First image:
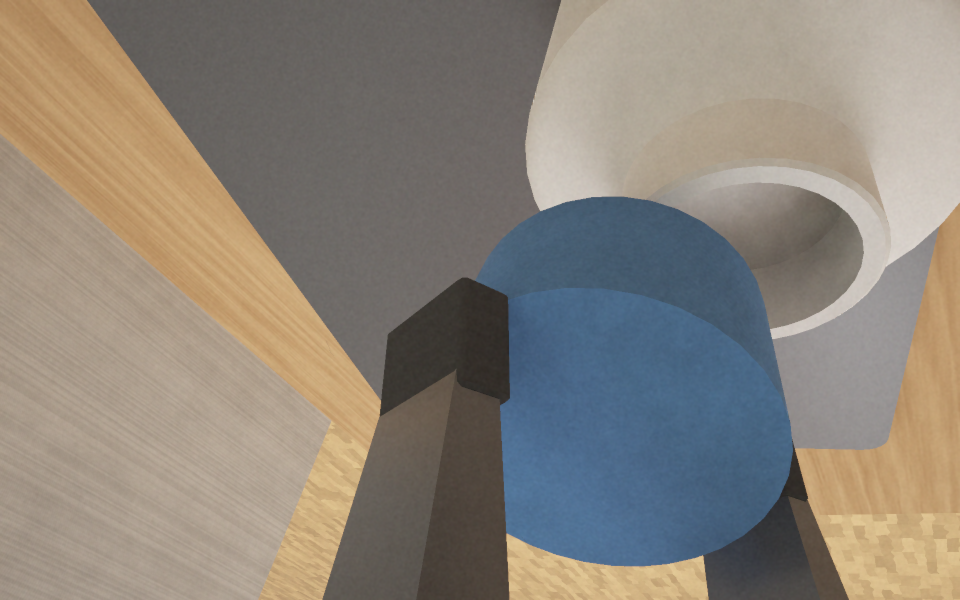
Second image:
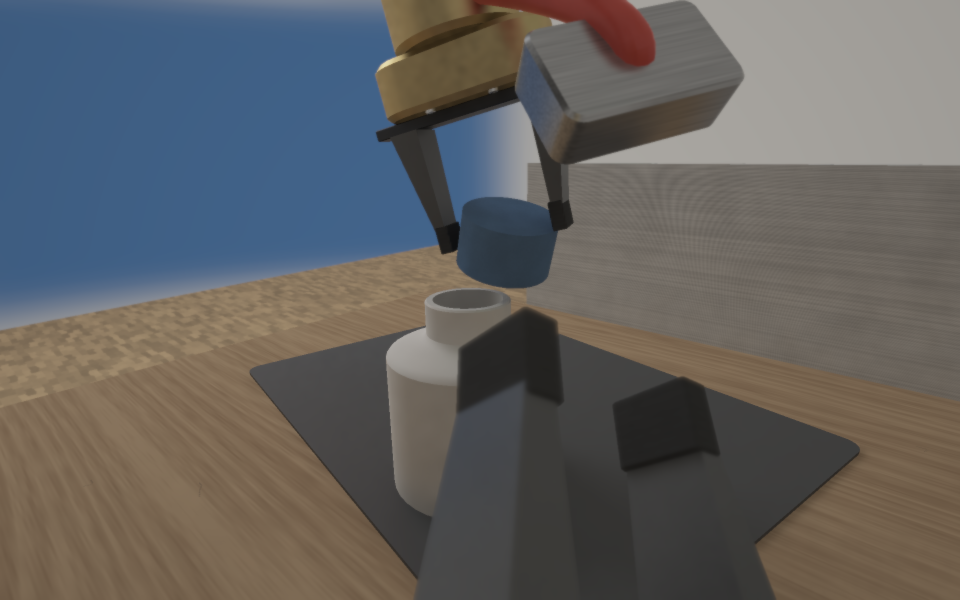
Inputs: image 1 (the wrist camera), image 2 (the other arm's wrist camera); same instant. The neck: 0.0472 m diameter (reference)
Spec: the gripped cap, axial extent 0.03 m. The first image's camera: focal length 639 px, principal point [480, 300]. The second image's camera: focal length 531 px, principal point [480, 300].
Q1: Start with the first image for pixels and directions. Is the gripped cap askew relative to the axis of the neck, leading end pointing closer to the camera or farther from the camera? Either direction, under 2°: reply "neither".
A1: farther
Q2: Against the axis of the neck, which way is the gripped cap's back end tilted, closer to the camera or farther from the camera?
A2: closer
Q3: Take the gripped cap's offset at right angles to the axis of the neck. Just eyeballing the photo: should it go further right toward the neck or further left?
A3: It should go further right.
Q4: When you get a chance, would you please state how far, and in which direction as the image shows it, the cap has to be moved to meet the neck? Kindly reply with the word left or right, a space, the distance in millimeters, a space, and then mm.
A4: right 24 mm
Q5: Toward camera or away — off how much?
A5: 1 mm away from the camera.
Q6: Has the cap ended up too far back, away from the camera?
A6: Yes
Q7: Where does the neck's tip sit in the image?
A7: [744, 265]
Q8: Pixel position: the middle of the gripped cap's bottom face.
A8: [610, 329]
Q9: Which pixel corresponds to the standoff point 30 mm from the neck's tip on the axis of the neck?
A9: [755, 401]
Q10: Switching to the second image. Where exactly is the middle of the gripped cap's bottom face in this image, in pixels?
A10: [502, 265]
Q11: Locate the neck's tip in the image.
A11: [467, 298]
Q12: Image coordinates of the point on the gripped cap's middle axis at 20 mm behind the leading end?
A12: [508, 232]
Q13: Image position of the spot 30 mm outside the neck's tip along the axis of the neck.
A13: [466, 244]
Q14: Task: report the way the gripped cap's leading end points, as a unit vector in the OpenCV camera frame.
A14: [-0.13, 0.85, 0.51]
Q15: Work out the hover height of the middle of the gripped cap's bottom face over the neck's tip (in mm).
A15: 15
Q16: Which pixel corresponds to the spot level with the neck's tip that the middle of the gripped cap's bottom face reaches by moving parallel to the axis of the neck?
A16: [502, 291]
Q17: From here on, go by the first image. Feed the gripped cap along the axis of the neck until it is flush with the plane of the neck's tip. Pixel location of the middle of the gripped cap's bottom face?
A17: [616, 270]
